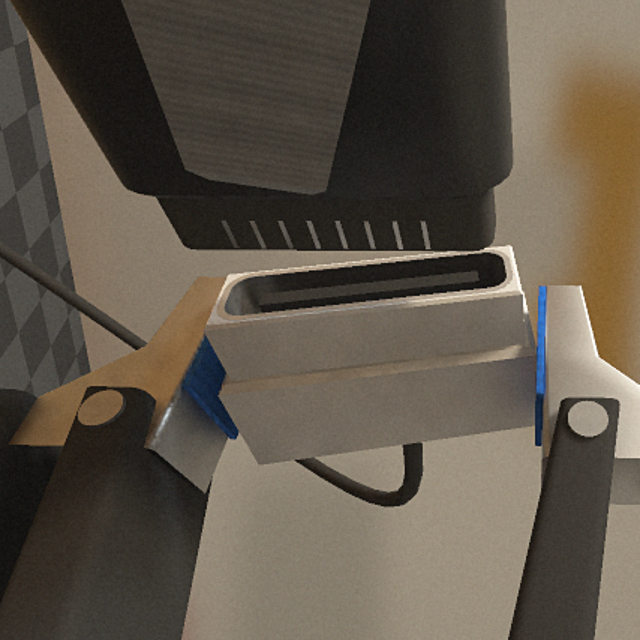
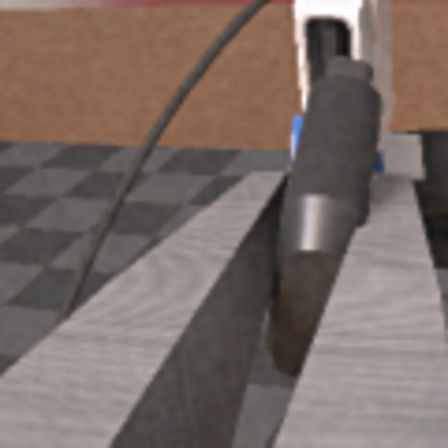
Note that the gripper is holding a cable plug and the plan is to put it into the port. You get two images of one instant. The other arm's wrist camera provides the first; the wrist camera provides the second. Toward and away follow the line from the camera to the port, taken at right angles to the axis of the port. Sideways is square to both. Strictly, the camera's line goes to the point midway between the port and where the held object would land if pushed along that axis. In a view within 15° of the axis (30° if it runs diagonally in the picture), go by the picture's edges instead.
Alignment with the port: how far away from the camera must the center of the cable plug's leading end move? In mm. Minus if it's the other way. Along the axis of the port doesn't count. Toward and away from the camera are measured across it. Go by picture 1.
3.0
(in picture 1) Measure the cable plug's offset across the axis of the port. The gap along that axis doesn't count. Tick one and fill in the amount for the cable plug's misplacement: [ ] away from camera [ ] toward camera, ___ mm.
Toward camera, 3.0 mm
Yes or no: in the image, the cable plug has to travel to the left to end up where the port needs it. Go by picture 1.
No
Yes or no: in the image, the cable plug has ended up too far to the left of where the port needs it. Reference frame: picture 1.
Yes
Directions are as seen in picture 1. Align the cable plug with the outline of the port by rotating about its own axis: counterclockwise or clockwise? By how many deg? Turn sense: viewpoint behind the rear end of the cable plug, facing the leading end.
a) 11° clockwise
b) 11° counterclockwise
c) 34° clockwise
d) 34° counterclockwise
b
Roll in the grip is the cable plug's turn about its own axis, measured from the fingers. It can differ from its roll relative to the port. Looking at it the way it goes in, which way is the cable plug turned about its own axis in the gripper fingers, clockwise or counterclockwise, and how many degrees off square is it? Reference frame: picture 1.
12° clockwise
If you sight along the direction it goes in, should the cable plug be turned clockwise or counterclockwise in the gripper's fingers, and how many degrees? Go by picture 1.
Counterclockwise, 12 degrees
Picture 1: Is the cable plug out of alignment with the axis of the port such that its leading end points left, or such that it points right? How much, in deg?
right, 1°
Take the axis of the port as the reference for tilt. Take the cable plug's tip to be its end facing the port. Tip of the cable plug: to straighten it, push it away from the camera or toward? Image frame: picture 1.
Toward
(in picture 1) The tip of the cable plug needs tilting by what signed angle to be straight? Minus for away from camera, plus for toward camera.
+4°
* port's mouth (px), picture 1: (370, 282)
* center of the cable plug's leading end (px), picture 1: (343, 231)
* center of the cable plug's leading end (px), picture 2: (339, 135)
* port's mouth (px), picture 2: (331, 97)
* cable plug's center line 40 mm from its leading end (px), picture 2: (310, 307)
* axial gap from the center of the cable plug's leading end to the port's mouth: 9.5 mm
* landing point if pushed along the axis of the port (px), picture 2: (349, 101)
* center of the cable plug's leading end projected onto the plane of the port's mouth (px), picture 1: (362, 298)
